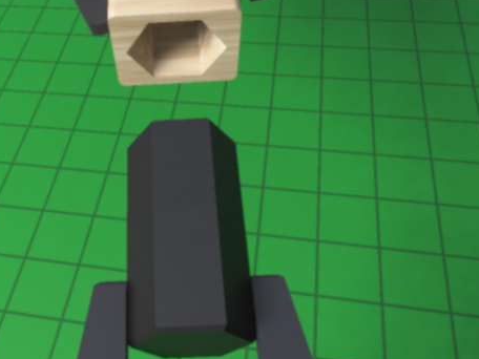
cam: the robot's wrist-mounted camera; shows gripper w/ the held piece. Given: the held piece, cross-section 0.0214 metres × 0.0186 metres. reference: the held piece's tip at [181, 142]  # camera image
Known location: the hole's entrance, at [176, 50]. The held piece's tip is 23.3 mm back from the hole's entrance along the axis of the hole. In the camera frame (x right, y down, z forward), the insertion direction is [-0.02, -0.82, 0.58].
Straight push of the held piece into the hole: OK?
Yes. It's lined up and straight, so push it straight in.
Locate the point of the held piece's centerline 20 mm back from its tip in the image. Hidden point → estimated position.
[186, 238]
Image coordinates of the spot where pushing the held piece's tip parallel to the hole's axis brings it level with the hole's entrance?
[176, 50]
